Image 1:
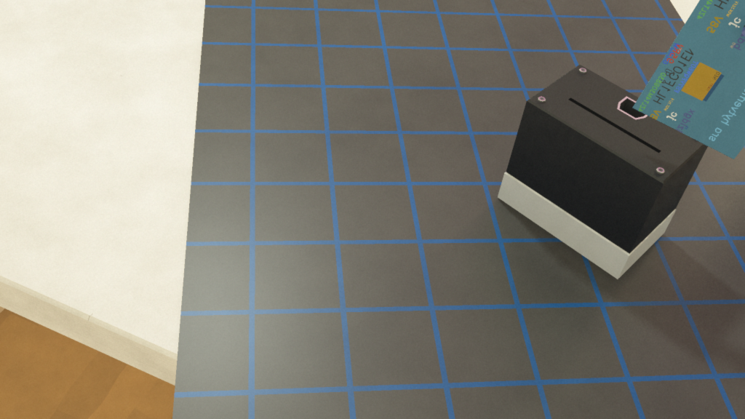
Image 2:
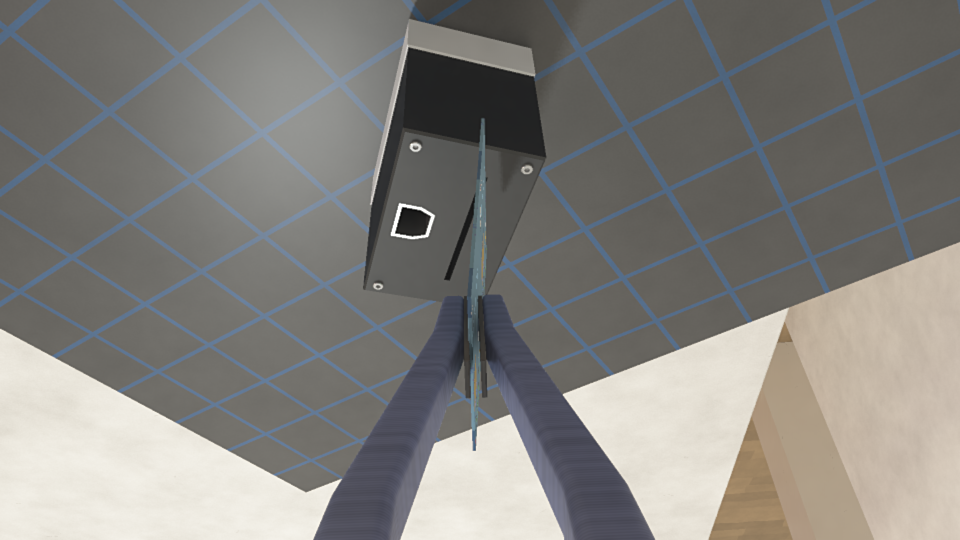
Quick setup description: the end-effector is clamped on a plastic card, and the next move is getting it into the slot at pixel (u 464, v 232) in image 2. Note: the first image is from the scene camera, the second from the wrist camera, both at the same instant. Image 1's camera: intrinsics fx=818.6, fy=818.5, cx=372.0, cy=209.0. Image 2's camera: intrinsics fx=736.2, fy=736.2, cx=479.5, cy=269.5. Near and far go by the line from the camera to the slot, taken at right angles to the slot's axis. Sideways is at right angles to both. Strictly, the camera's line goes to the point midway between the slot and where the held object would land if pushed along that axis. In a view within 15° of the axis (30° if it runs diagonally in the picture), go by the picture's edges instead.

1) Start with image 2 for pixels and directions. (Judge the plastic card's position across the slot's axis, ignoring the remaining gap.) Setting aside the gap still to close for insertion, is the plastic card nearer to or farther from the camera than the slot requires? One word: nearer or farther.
nearer

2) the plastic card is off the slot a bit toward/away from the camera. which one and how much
toward, 32.5 mm

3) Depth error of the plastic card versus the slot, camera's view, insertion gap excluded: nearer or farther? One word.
nearer

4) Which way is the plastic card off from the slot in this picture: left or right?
right

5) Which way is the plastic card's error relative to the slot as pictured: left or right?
Right

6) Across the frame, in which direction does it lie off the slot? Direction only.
right

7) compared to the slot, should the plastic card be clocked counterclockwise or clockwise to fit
clockwise

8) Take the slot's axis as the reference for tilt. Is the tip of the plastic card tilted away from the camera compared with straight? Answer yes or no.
yes

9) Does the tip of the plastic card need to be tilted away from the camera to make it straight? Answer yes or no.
no

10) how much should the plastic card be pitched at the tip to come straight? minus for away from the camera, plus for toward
+8.3°

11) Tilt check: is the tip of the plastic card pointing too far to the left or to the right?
right

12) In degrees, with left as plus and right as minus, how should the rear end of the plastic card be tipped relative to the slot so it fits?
-3.9°
